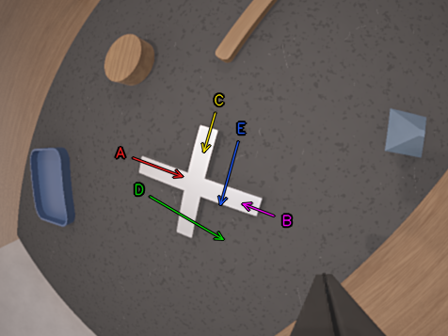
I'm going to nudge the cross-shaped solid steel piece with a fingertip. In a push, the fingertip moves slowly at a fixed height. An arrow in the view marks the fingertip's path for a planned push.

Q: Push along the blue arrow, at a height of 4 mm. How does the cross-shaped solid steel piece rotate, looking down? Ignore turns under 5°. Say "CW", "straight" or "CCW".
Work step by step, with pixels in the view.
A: The push goes from (238, 141) to (220, 204).
In the view, it goes mostly down.
The center of mass is at (196, 183).
The push's line passes right of the center of mass.
Pushing down, right of the center of mass, turns it clockwise.
Answer: CW
